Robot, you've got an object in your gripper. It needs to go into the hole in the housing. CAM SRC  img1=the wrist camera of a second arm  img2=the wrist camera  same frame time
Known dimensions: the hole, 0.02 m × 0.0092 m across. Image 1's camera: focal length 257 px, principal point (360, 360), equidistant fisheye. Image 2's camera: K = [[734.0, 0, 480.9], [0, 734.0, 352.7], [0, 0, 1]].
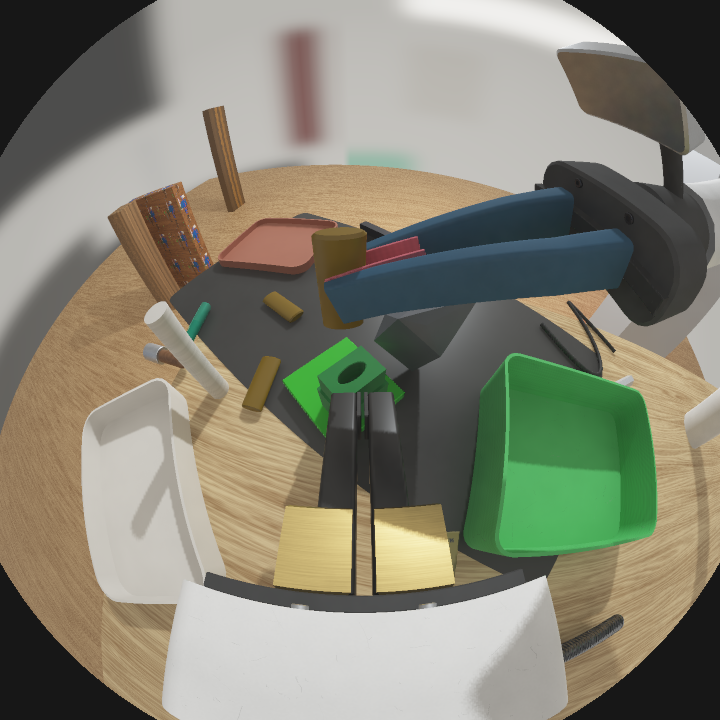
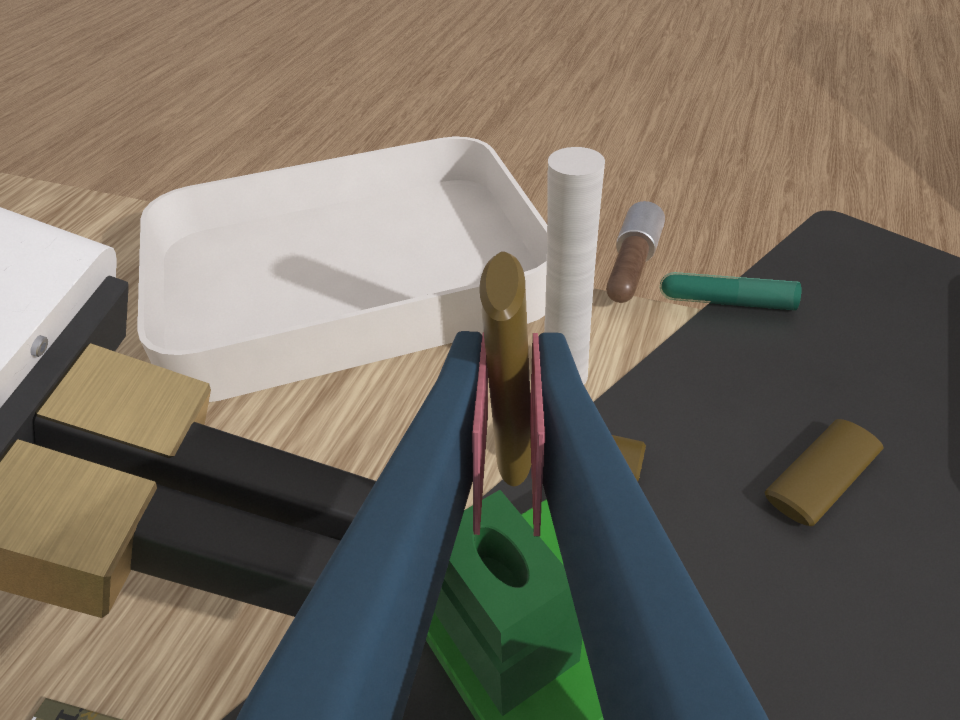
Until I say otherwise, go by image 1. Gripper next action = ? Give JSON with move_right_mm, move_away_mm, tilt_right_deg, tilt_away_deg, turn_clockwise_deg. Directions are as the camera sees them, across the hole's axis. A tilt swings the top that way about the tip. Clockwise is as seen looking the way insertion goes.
{"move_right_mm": 2.4, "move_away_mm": -4.0, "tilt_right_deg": -1, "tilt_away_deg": 2, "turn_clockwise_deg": -36}
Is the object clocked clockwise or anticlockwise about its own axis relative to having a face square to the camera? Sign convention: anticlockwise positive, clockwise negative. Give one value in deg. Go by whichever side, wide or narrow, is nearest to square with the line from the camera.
0
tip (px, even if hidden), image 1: (343, 324)
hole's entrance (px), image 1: (351, 372)
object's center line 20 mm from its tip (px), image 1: (341, 293)
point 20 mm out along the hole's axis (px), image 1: (350, 352)
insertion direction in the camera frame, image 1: [0.01, 0.55, 0.83]
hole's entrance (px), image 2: (500, 555)
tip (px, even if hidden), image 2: (514, 454)
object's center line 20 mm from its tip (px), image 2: (510, 393)
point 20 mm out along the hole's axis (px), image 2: (498, 510)
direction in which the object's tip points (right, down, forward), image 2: [0.08, 0.71, 0.70]
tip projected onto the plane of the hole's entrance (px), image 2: (516, 547)
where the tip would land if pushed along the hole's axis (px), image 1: (347, 367)
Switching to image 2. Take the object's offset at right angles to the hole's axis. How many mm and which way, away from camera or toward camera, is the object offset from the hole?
2 mm away from the camera.
